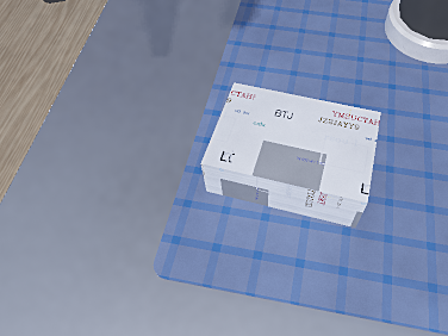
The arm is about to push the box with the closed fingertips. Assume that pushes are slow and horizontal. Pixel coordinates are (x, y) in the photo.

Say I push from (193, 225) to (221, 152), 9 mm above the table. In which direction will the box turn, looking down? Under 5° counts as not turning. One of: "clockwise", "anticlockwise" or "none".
clockwise
